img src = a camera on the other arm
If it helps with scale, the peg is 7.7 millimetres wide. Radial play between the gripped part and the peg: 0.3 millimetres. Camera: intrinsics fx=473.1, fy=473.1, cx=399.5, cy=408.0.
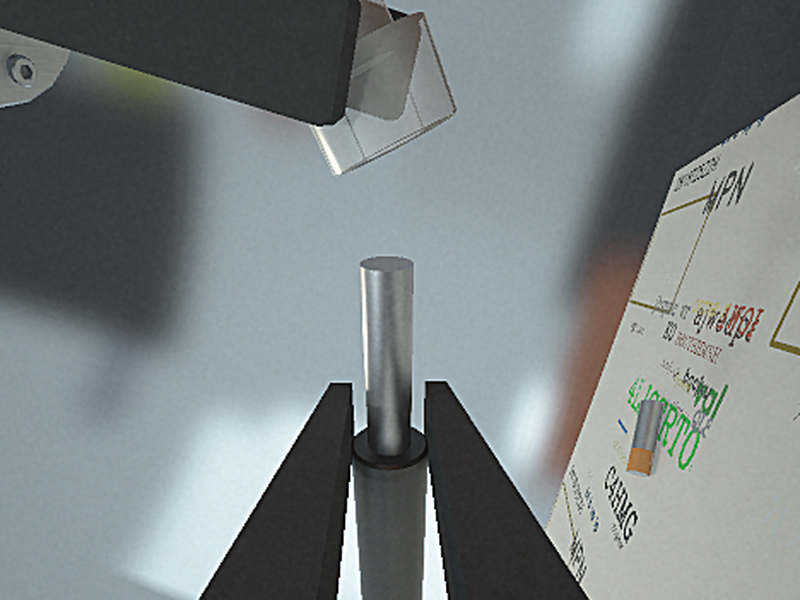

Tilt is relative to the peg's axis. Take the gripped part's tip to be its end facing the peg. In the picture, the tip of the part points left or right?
right

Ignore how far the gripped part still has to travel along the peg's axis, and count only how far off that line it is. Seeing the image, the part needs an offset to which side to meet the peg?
The left
